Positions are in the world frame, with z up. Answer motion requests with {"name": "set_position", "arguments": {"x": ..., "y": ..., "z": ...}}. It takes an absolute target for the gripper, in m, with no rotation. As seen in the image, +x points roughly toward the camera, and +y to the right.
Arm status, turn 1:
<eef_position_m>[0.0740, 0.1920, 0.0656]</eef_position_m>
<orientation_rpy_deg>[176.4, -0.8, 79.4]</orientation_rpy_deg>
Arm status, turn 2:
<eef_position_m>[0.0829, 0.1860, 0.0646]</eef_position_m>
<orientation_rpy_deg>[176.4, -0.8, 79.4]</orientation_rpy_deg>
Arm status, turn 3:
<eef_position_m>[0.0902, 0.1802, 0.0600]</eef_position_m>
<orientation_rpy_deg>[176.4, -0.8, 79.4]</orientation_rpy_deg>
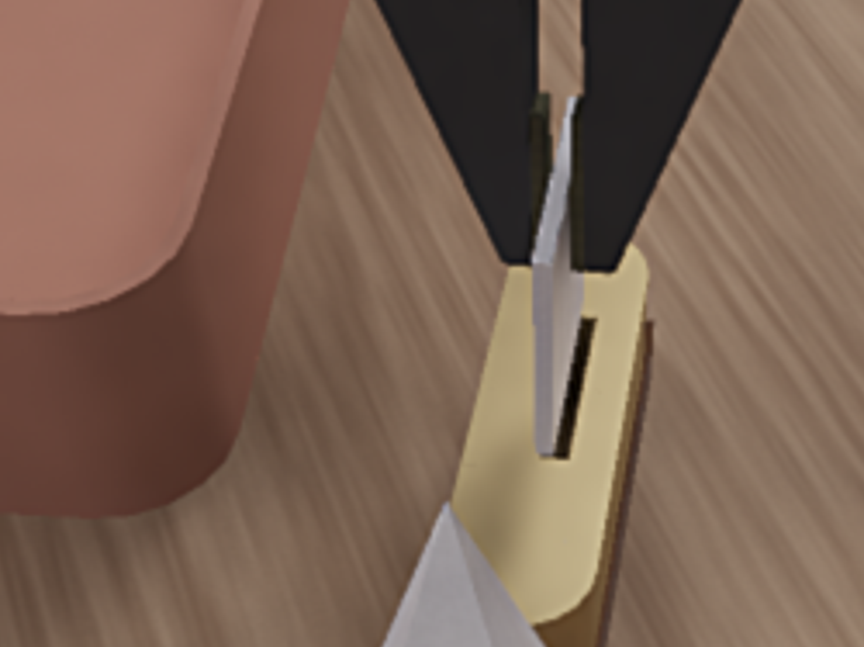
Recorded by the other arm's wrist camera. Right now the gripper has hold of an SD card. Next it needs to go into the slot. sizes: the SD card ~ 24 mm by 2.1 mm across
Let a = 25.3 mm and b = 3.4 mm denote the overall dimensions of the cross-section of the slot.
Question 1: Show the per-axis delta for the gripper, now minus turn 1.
[0.0162, -0.0118, -0.0056]
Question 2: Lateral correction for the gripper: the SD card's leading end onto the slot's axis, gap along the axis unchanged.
{"name": "set_position", "arguments": {"x": 0.0815, "y": 0.1816, "z": 0.0600}}
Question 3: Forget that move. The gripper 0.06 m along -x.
{"name": "set_position", "arguments": {"x": 0.0302, "y": 0.1802, "z": 0.0600}}
